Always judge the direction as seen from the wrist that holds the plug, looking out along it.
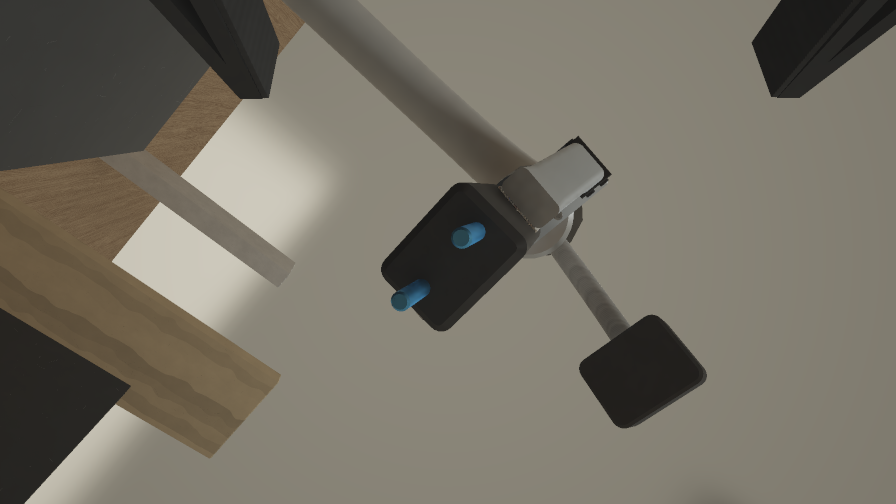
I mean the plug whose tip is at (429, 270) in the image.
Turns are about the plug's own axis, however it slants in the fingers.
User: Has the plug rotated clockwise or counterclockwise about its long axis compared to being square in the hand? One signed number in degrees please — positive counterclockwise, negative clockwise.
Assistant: -5
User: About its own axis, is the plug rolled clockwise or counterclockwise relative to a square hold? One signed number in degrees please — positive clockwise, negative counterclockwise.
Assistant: +5
